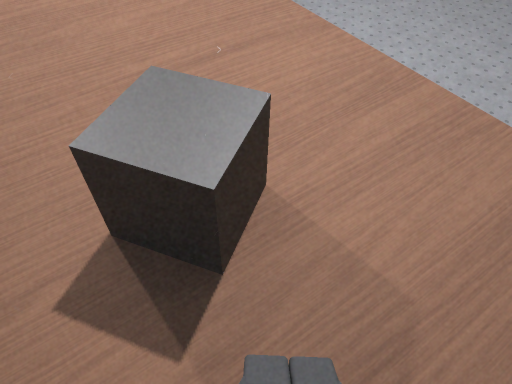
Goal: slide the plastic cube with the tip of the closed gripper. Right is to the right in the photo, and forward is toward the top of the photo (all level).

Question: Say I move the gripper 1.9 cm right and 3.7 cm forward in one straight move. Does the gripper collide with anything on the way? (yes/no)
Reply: no

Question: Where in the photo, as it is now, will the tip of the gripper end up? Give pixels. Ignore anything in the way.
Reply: [343, 239]

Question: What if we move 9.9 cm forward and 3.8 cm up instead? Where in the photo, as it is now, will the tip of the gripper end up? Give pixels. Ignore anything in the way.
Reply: [280, 15]
